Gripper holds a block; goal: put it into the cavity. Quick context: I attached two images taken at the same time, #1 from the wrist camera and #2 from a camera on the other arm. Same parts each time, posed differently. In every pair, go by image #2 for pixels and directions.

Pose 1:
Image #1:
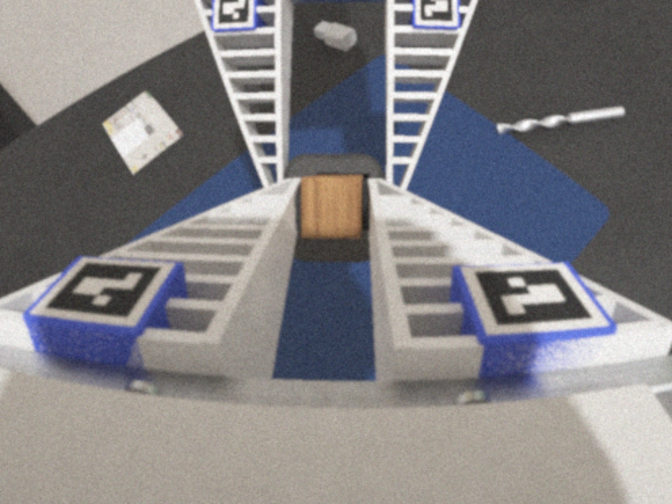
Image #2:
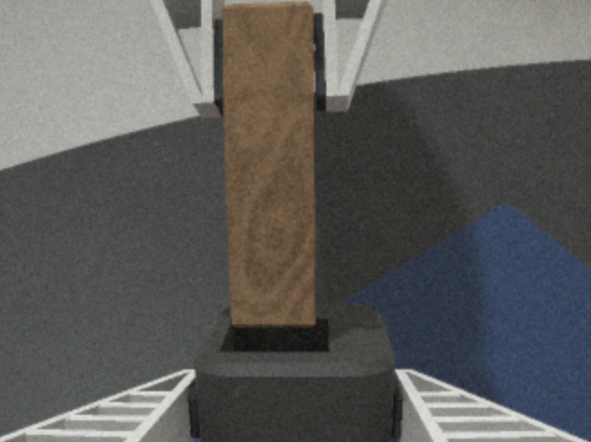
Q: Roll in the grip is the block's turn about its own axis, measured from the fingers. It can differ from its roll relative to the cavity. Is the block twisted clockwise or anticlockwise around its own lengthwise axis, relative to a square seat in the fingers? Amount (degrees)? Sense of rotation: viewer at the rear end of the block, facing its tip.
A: 0.0°
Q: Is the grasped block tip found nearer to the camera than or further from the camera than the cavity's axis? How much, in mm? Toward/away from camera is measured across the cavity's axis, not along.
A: Nearer, 2.0 mm
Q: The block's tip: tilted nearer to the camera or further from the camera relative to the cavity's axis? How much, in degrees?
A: 0.0°
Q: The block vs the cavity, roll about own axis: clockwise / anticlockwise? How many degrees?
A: 0.0°
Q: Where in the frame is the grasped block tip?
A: (276, 316)

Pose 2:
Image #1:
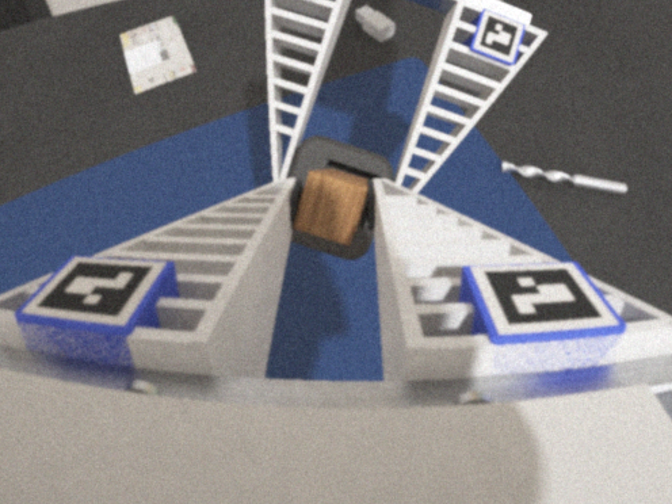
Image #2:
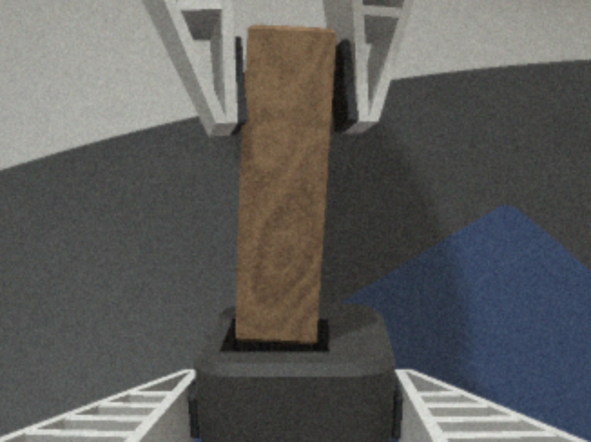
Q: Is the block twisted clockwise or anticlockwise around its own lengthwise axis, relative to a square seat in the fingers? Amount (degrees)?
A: Clockwise, 16.3°
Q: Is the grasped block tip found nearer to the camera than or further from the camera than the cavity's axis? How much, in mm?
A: Further, 0.2 mm
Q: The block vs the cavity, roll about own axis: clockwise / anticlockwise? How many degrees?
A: Anticlockwise, 1.8°
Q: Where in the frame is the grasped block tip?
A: (276, 331)

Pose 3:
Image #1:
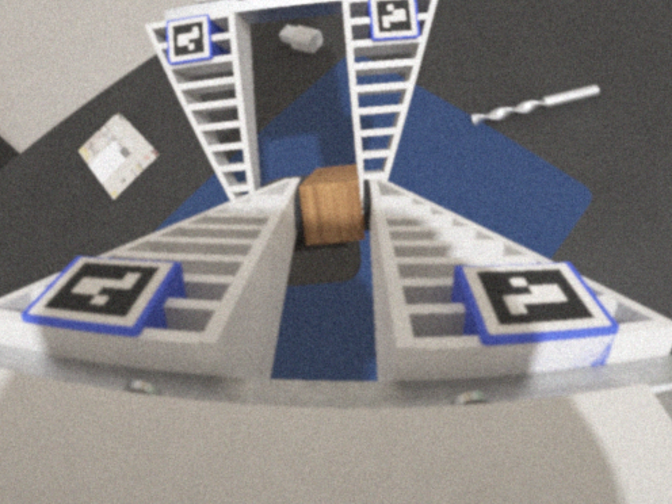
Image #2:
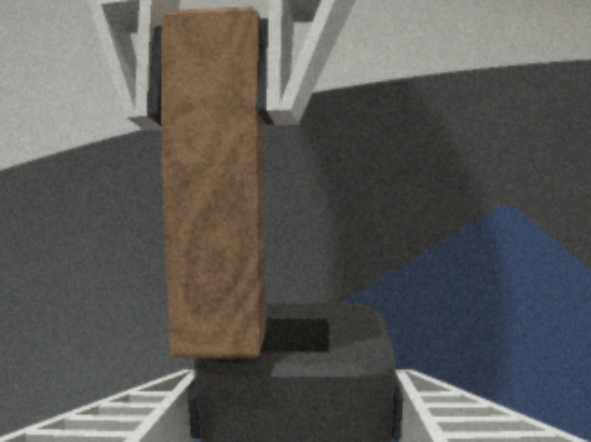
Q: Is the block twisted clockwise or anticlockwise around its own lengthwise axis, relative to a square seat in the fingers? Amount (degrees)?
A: Anticlockwise, 6.1°
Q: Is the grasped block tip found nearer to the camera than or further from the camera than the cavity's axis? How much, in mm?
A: Nearer, 11.3 mm
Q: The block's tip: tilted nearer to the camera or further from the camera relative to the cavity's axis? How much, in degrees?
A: Nearer, 2.9°
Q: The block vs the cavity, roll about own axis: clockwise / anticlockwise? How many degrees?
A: Anticlockwise, 0.6°
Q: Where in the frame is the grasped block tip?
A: (220, 346)

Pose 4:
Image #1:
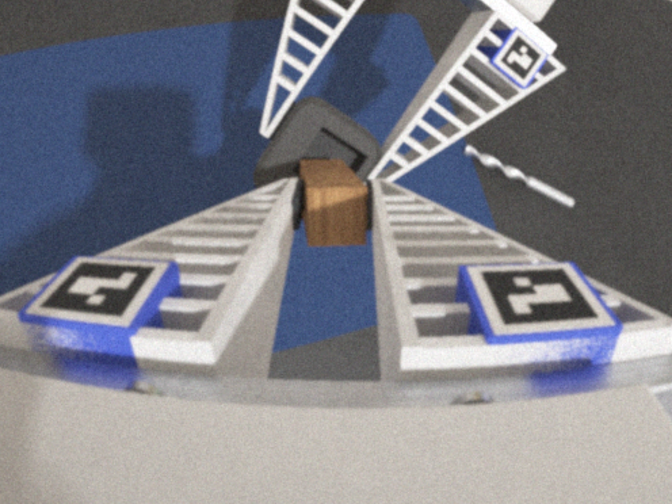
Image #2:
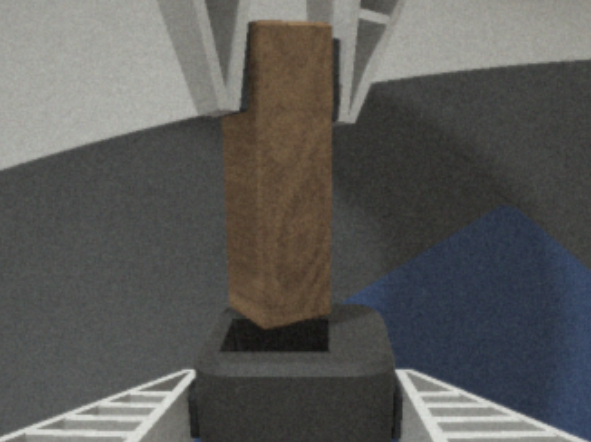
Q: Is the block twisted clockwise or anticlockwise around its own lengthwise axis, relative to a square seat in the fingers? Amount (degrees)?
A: Clockwise, 0.1°
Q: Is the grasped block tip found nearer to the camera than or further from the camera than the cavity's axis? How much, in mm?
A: Further, 6.2 mm
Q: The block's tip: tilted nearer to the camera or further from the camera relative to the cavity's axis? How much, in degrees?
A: Further, 4.6°
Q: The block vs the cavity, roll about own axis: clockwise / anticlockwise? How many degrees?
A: Anticlockwise, 33.8°
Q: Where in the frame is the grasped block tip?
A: (279, 312)

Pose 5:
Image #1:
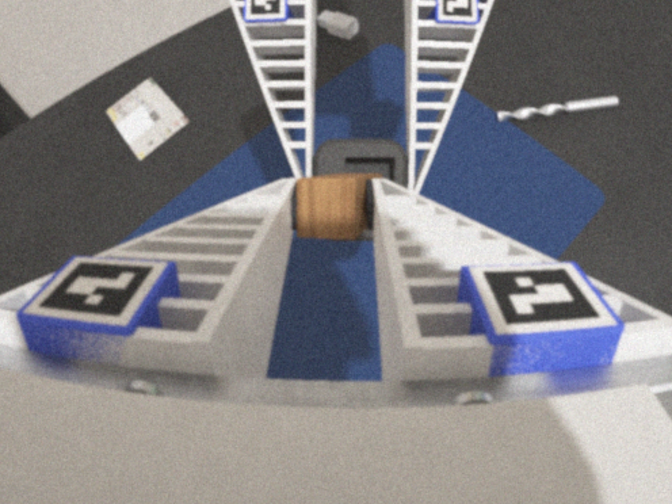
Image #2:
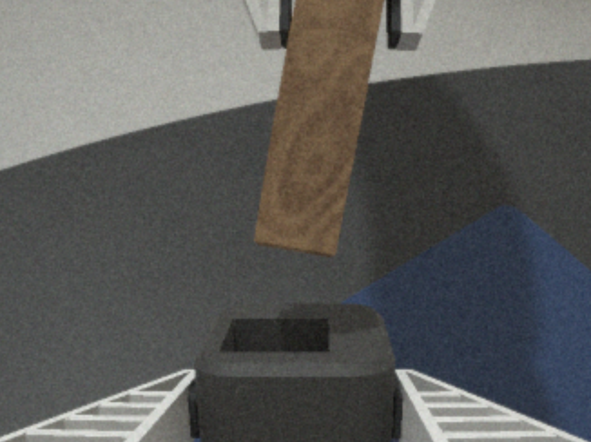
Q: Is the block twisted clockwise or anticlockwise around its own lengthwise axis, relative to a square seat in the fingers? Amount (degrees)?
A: Clockwise, 0.1°
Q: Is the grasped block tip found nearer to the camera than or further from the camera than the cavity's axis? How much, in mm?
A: Further, 2.9 mm
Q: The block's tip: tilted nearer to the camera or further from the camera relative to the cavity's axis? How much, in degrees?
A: Further, 1.3°
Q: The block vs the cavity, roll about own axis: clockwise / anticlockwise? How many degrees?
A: 0.0°
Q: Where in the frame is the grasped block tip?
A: (295, 243)
